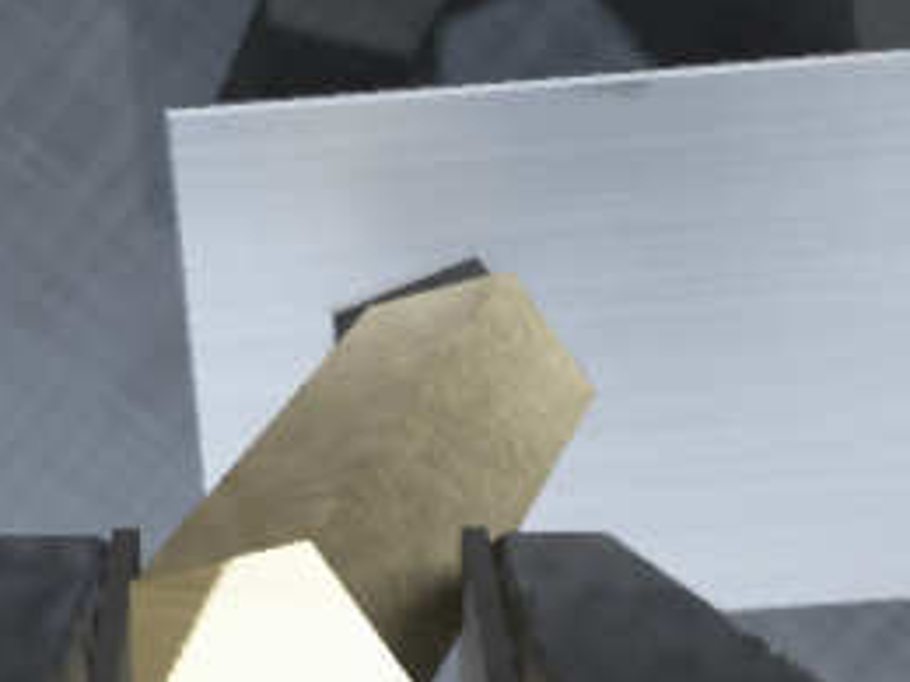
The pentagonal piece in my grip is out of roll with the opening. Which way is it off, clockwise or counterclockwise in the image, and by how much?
Clockwise, by 4.5°.

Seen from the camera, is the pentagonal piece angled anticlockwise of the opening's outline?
No

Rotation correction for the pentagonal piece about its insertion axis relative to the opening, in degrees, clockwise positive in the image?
-4.5

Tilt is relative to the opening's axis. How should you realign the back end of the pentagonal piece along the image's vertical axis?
Tilt it up

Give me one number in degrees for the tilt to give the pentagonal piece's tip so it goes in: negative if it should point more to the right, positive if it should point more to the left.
+13.1°

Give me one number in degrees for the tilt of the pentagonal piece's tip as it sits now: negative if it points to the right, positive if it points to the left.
-13.1°

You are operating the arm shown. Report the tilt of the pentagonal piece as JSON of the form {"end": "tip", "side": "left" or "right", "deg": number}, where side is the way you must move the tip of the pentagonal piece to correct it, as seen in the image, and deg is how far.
{"end": "tip", "side": "left", "deg": 13.1}

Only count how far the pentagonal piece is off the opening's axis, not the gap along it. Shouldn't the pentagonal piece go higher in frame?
No

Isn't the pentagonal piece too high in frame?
Yes

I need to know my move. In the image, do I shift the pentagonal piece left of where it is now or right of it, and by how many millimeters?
Left of it, 0.8 mm

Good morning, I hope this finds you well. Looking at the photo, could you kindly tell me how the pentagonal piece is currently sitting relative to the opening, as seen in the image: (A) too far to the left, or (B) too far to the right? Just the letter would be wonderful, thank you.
B

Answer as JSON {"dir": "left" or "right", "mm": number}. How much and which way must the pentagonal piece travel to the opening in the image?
{"dir": "left", "mm": 0.8}
